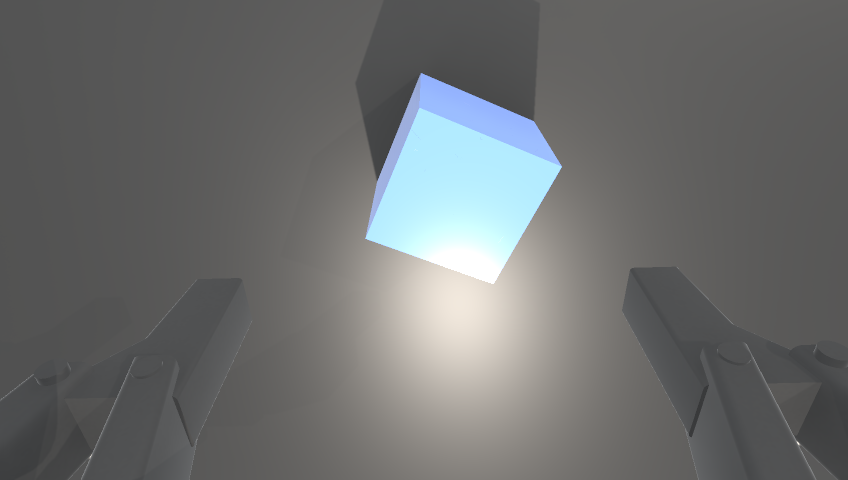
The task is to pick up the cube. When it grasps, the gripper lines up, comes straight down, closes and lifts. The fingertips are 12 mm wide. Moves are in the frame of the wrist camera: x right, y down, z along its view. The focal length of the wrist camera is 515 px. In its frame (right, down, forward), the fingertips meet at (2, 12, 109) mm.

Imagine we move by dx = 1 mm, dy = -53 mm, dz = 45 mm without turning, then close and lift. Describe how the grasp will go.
It slips out as the fingers close.

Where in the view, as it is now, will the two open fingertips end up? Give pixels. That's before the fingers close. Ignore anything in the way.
(303, 107) and (570, 99)
